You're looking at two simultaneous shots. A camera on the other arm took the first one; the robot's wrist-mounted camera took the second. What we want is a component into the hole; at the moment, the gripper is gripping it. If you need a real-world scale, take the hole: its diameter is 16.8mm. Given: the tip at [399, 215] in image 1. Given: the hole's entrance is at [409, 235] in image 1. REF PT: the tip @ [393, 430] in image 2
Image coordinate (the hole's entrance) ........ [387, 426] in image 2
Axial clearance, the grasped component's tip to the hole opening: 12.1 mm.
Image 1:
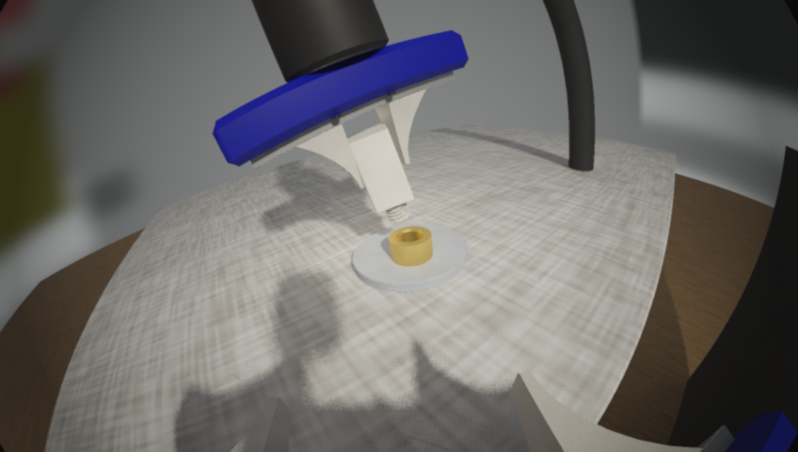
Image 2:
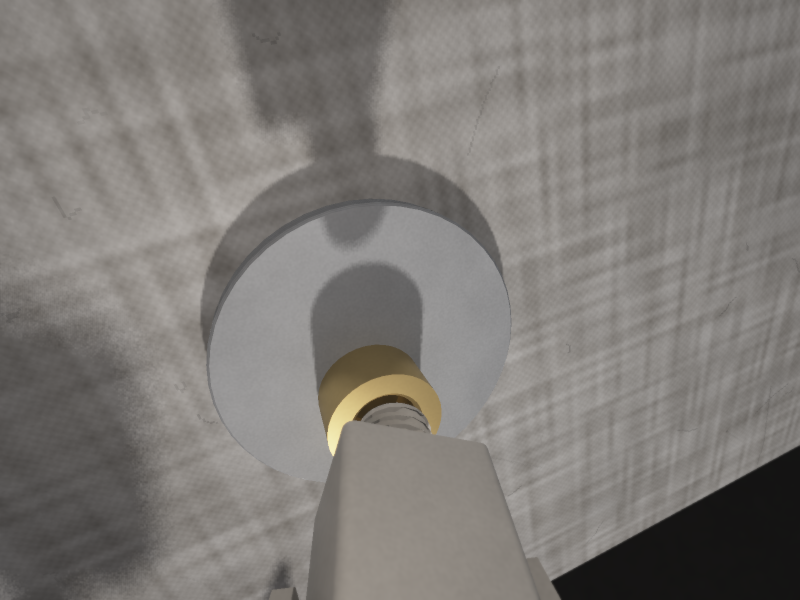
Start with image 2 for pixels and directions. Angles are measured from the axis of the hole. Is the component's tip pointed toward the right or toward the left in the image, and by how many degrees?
Toward the right, 14°
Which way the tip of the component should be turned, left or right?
It should be turned to the left.
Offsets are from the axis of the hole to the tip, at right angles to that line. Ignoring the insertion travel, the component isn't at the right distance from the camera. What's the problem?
It's too close to the camera.
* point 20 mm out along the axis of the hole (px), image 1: [406, 208]
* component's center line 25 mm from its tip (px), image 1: [387, 184]
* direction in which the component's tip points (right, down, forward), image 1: [0.33, 0.79, 0.51]
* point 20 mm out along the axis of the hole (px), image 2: [415, 487]
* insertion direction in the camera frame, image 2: [-0.32, -0.36, 0.88]
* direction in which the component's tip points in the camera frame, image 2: [-0.08, -0.40, 0.91]
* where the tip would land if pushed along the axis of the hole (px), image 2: [378, 398]
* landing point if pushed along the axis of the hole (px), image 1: [401, 231]
